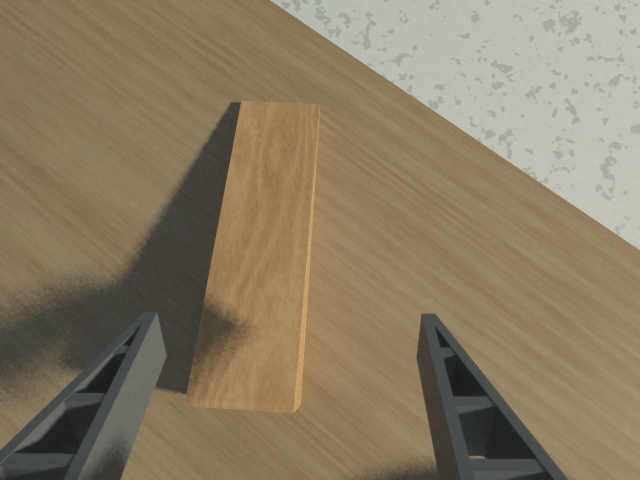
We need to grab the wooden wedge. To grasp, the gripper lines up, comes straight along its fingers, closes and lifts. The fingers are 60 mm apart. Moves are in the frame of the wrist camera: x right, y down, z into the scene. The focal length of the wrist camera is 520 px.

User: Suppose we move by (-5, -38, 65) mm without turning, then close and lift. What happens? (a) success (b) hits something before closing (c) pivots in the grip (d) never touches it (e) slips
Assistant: a
